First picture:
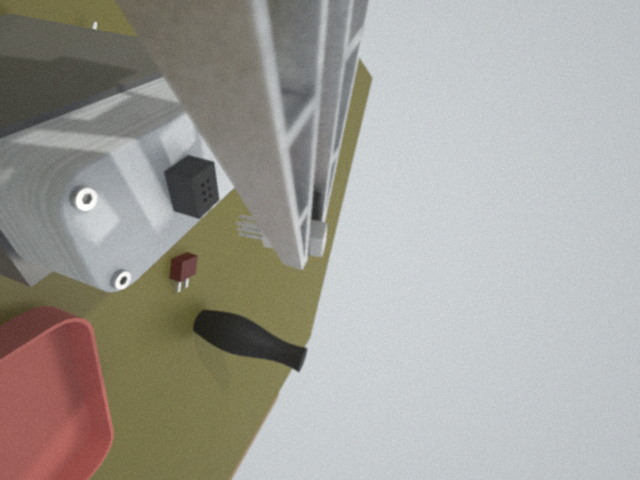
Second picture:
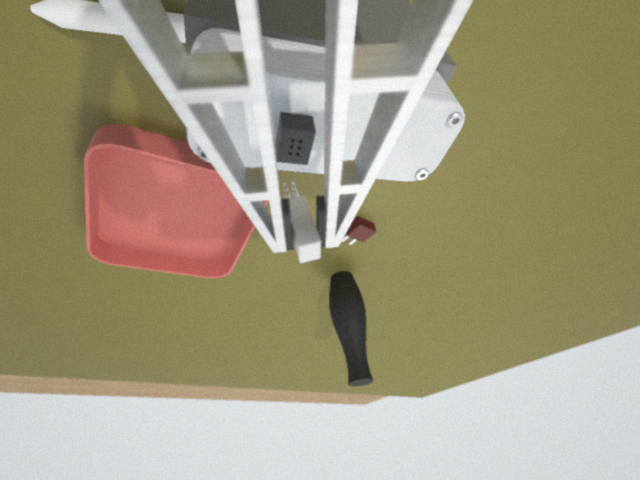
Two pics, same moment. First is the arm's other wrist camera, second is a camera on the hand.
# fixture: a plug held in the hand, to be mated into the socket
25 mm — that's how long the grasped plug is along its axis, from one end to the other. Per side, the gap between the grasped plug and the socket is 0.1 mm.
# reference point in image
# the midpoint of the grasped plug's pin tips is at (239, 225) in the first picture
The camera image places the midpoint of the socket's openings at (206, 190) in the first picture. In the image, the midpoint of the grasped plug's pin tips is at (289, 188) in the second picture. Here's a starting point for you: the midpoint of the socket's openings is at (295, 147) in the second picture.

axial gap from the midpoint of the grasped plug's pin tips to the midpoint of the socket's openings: 11 mm
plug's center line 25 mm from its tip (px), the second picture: (309, 251)

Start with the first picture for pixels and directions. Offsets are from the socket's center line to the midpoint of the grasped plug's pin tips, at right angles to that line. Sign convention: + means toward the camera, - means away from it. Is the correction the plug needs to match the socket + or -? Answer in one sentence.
The correction is +.
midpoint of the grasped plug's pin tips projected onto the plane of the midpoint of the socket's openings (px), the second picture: (287, 166)
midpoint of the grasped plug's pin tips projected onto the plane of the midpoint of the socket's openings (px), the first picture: (207, 215)
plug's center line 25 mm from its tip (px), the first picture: (323, 239)

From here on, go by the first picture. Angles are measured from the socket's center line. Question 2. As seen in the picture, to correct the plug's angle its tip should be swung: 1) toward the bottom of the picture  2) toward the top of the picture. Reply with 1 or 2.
2

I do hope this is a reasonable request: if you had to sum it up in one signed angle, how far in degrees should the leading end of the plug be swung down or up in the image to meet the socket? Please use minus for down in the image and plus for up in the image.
+7°
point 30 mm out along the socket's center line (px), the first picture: (304, 218)

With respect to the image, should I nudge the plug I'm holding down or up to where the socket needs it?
up

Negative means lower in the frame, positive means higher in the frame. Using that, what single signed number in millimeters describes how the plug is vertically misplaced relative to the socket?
-7 mm

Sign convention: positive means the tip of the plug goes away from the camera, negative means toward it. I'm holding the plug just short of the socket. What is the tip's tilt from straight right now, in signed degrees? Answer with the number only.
-7

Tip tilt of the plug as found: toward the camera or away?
As found, the tip is tilted 7° toward the camera.
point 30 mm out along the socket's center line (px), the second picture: (304, 218)

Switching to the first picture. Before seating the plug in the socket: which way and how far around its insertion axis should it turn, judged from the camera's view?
clockwise 12°

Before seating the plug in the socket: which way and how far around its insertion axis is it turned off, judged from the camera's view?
counterclockwise 12°
